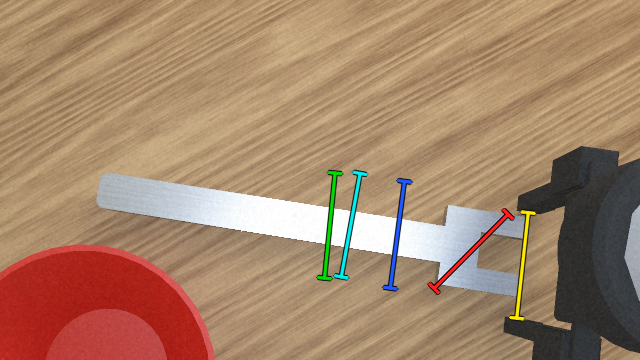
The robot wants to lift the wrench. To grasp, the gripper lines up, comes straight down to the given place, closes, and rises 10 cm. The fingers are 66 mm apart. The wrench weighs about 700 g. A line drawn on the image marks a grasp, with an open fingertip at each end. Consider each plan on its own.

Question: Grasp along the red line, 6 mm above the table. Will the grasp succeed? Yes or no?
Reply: No

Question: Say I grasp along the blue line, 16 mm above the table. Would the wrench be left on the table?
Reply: Yes.

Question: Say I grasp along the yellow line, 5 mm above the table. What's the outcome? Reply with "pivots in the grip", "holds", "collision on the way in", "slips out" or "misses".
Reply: pivots in the grip
